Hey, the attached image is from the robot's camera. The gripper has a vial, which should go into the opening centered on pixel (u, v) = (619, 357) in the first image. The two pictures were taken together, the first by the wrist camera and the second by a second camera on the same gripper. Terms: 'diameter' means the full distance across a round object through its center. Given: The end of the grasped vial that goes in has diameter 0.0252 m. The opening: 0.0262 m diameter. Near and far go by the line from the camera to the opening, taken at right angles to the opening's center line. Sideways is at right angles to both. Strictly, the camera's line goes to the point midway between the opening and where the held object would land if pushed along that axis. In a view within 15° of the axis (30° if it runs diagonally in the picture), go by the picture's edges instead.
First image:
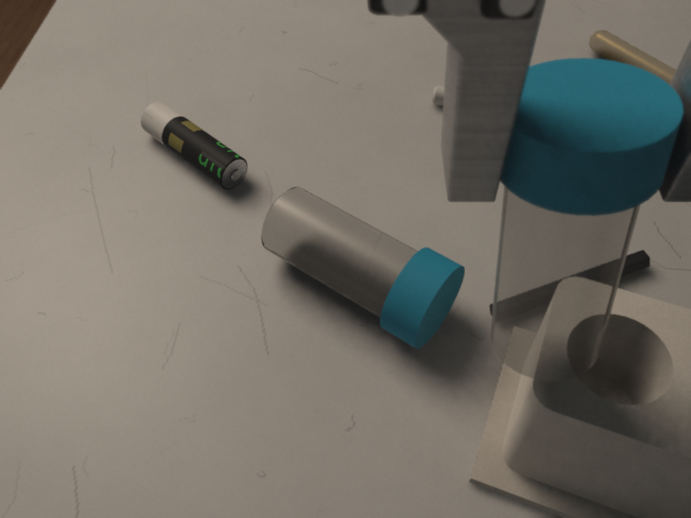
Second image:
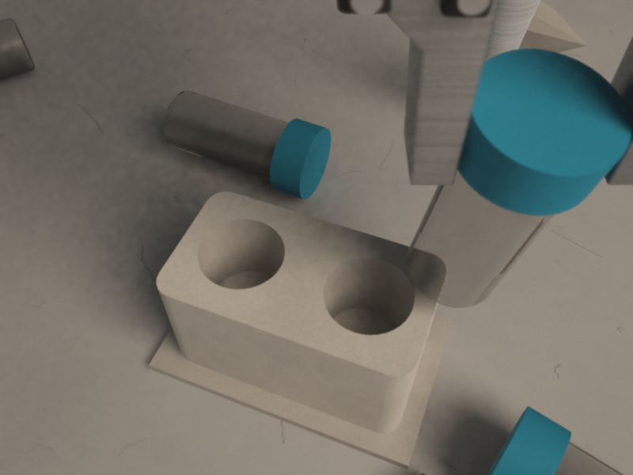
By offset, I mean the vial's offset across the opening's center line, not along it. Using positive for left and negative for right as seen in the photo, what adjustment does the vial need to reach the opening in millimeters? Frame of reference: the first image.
-17.1 mm
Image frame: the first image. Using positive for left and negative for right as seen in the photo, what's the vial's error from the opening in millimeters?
+17.1 mm
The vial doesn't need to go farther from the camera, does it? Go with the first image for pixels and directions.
Yes, it does.
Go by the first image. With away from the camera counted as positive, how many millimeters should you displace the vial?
14.0 mm
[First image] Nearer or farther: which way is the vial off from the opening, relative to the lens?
Nearer
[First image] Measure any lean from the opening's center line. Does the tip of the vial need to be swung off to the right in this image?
No.
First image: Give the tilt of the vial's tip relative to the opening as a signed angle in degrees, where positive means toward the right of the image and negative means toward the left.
+9°
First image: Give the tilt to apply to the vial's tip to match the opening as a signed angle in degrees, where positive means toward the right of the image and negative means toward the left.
-9°
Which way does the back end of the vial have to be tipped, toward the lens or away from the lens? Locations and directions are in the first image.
Toward the lens
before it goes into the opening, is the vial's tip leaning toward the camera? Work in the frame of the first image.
yes
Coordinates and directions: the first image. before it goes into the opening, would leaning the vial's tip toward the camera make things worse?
yes
